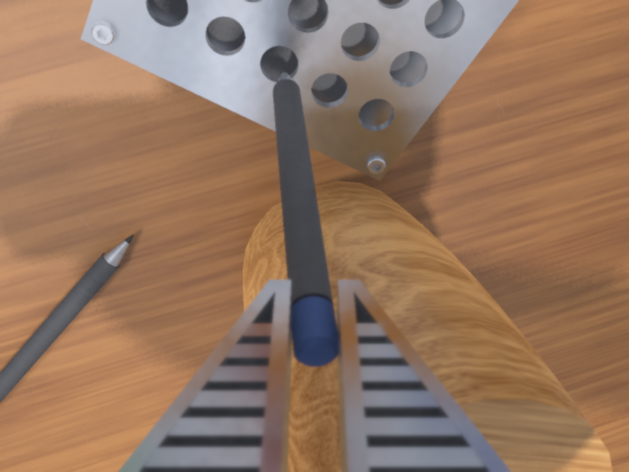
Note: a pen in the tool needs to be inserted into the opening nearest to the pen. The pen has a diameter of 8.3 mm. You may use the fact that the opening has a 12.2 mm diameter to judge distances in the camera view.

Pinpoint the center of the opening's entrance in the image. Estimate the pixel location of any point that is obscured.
[279, 64]
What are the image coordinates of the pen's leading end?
[283, 71]
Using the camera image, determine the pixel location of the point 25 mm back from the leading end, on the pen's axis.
[288, 110]
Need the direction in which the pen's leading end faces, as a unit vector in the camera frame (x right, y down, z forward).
[-0.09, -0.66, 0.75]
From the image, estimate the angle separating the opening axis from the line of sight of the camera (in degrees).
24
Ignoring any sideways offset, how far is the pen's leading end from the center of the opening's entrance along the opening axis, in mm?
0.2 mm
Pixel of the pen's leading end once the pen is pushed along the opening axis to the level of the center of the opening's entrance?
[283, 71]
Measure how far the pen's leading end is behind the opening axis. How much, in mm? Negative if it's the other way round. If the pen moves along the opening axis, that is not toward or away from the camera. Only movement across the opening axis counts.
+2.1
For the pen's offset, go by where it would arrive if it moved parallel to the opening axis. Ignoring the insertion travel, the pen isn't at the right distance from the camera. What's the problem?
It's too far from the camera.
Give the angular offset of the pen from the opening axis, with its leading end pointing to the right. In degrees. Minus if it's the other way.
-3
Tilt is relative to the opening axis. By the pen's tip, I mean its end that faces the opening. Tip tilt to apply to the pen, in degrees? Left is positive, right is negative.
-3°
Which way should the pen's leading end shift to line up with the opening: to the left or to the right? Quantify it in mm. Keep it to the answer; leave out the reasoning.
1.5 mm left
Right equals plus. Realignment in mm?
-1.5 mm
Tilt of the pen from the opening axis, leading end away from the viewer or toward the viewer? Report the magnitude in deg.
1° toward
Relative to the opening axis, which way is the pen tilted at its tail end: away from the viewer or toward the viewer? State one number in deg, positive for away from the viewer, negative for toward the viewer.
+1
